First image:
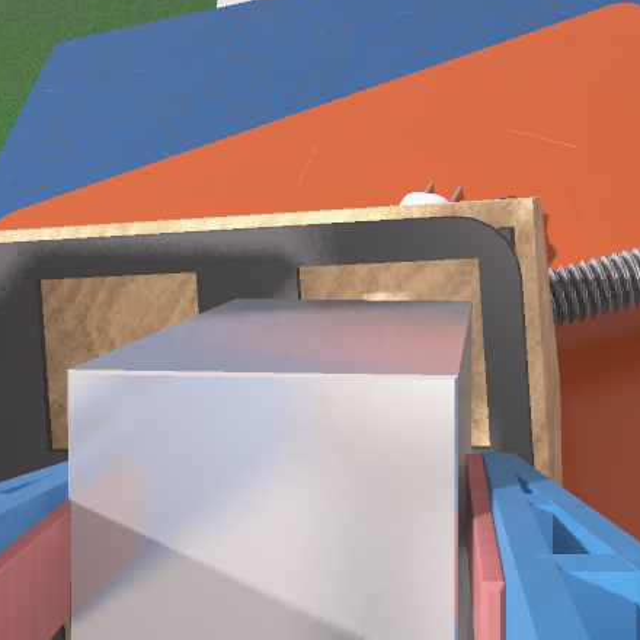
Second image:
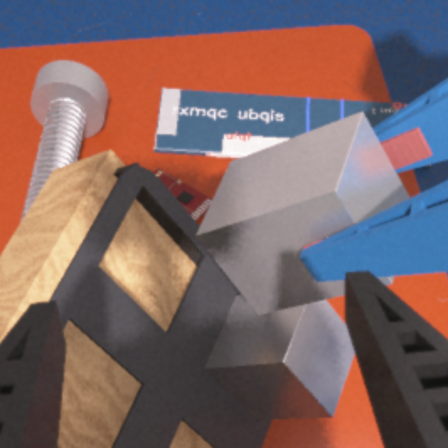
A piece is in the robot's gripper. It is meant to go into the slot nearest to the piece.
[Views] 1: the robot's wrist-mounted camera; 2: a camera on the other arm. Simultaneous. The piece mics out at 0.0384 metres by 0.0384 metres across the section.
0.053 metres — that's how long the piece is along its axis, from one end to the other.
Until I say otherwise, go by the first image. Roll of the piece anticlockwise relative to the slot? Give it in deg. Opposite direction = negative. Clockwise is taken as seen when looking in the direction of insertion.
-4
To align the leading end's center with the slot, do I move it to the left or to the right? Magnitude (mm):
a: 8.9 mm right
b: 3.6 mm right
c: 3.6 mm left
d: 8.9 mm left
c
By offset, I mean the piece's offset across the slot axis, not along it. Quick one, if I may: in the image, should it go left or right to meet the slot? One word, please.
left
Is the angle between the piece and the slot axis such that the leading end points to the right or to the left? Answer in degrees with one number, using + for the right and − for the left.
-6
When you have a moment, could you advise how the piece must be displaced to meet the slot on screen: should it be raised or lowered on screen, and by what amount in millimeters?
Raised, 1.4 mm
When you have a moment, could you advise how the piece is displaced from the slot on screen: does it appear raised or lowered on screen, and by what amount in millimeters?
Lowered, 1.4 mm
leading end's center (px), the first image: [353, 418]
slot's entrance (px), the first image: [391, 356]
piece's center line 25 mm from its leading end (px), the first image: [320, 471]
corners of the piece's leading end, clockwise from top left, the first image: [236, 298], [472, 300], [472, 539], [237, 532]
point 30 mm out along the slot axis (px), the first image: [351, 391]
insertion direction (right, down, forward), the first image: [0.18, -0.02, 0.98]
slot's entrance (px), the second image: [155, 260]
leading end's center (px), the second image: [243, 238]
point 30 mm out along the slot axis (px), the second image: [214, 248]
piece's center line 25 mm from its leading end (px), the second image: [303, 220]
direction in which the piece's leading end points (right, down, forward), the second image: [-0.81, 0.12, 0.58]
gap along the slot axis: 41.2 mm
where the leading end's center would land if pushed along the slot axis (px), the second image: [161, 256]
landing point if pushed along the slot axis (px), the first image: [407, 363]
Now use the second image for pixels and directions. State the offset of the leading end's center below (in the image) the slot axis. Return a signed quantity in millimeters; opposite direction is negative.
-1.0
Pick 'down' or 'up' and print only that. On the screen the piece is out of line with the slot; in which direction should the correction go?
down
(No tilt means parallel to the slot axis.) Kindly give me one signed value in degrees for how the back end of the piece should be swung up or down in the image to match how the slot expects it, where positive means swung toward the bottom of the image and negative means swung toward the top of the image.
+4°
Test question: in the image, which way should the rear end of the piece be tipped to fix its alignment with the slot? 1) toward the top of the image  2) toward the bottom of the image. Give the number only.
2
